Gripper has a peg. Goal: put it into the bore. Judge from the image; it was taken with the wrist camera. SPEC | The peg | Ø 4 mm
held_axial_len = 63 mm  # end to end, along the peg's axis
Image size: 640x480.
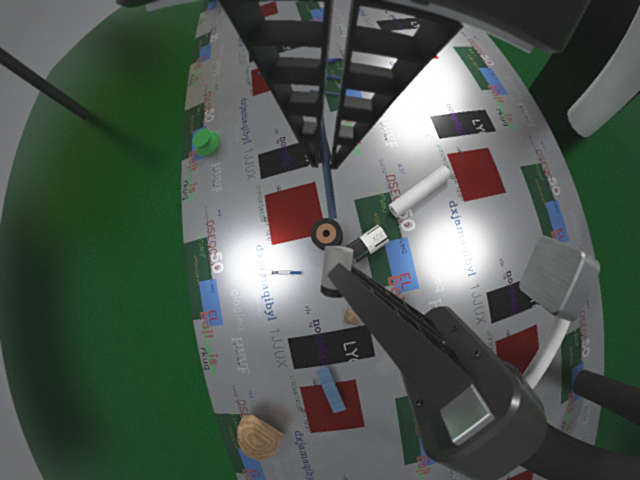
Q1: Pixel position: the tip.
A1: [333, 218]
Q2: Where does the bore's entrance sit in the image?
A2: [339, 248]
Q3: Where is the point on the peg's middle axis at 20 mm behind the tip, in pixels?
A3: [327, 177]
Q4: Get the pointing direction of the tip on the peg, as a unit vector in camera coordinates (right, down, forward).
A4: [0.13, 0.98, 0.15]
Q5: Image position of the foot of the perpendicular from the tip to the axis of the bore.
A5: [342, 219]
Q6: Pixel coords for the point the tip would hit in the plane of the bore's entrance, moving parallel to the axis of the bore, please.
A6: [329, 248]
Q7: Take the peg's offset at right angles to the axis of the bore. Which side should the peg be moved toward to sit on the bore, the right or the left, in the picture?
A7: right
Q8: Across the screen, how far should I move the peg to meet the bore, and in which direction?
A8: 4.7 mm to the right
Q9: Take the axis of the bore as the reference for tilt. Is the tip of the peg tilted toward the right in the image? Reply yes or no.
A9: yes
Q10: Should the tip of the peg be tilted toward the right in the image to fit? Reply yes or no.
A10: no
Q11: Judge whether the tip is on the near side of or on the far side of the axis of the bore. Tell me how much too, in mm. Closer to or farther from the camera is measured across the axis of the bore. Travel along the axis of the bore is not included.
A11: Hard to tell from this view: probably between 8.0 mm to the near side and 3.0 mm to the far side. A closer look or another angle would help.
